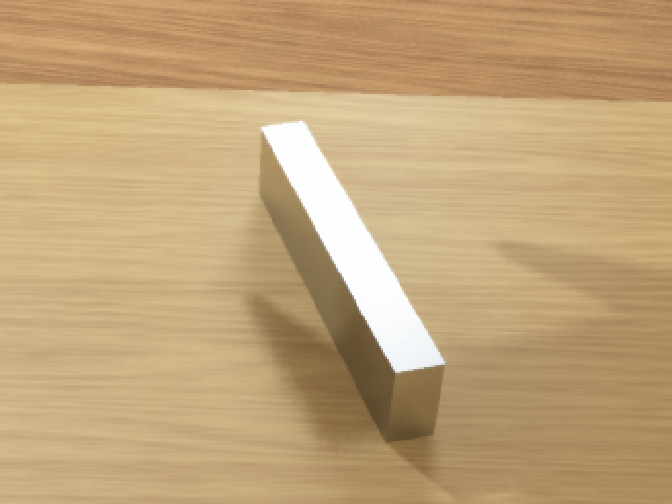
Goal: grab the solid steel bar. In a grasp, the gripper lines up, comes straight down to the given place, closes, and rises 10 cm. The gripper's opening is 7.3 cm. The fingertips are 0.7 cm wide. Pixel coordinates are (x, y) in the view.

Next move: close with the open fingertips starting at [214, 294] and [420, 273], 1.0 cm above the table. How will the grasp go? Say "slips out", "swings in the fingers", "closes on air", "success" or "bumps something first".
success
